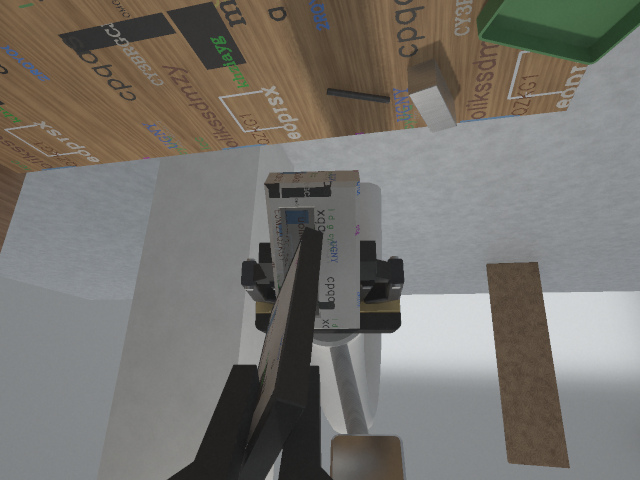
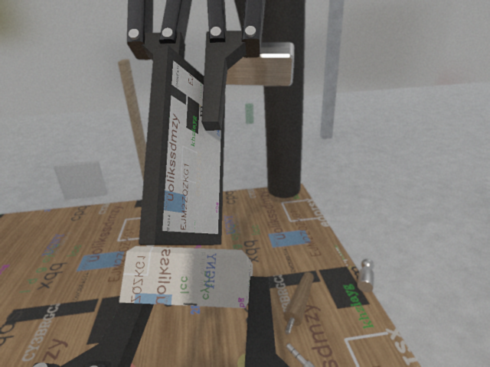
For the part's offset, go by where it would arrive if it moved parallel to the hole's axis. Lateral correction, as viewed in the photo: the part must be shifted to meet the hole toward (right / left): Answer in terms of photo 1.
Right
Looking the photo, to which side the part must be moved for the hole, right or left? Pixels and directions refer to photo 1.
Right
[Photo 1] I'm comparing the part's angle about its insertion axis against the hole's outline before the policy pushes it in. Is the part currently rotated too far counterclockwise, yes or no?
No.
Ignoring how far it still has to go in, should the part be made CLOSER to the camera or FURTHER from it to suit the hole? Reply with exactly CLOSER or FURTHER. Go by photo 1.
CLOSER
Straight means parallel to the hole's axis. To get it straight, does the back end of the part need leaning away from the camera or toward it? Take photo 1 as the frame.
Toward the camera
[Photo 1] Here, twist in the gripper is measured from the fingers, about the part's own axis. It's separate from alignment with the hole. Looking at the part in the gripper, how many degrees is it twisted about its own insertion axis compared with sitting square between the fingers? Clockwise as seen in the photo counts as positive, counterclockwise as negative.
23°
